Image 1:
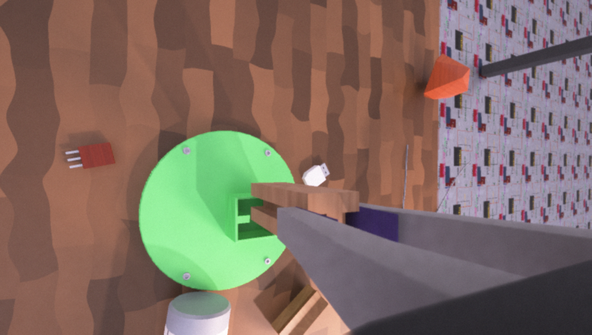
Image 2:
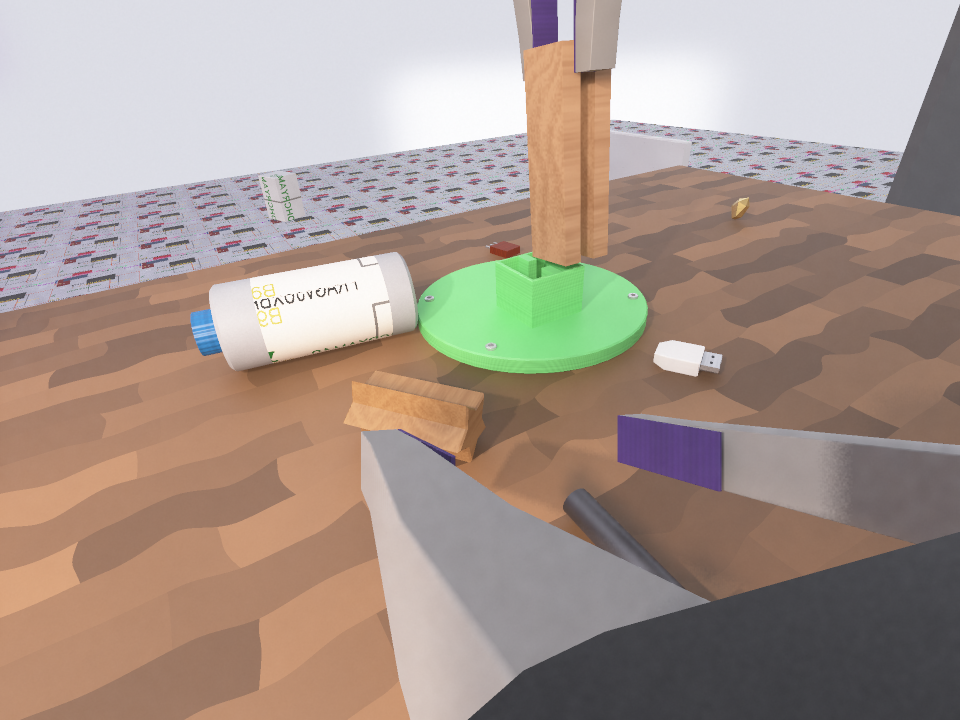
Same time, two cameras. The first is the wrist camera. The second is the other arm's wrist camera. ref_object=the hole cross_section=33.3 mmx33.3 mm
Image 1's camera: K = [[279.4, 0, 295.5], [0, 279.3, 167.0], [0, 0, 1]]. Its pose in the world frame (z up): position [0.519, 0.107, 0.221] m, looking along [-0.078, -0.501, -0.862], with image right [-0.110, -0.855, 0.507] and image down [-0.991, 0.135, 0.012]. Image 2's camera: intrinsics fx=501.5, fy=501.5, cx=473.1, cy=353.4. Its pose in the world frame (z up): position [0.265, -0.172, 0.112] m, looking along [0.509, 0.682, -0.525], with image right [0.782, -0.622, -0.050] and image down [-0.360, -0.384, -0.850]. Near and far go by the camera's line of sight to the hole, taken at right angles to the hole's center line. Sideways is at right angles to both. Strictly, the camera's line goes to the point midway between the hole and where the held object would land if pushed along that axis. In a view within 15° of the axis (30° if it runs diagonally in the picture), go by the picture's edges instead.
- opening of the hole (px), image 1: [256, 218]
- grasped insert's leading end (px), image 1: [268, 200]
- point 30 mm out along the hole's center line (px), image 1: [272, 224]
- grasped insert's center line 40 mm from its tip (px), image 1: [286, 206]
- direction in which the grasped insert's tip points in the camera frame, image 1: [-0.41, 0.00, 0.91]
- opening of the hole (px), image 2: [539, 263]
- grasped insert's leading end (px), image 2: [569, 255]
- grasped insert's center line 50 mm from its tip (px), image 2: [568, 163]
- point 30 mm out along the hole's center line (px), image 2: [540, 211]
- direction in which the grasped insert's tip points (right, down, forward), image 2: [0.10, 0.90, 0.43]
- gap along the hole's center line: 4 mm
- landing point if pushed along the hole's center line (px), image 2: [569, 261]
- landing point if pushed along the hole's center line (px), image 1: [266, 199]
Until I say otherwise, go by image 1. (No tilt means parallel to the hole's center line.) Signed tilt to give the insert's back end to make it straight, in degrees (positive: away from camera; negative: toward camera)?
+6.1°
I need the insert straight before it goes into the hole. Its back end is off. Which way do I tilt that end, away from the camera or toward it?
Away from the camera.
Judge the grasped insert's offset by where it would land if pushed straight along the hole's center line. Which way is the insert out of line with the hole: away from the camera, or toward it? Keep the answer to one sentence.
It is out of line away from the camera.
